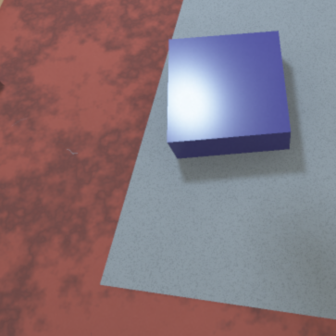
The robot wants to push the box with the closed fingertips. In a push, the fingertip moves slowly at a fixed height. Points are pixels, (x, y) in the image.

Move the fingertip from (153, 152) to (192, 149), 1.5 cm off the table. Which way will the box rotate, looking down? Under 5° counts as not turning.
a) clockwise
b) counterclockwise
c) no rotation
b
